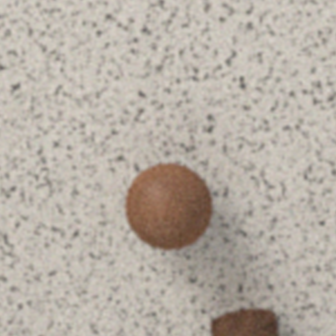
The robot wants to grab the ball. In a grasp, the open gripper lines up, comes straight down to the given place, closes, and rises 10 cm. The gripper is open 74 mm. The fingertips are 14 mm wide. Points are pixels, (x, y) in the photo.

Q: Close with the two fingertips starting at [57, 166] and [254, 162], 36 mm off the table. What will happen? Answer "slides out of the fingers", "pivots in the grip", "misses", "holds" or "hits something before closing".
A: misses
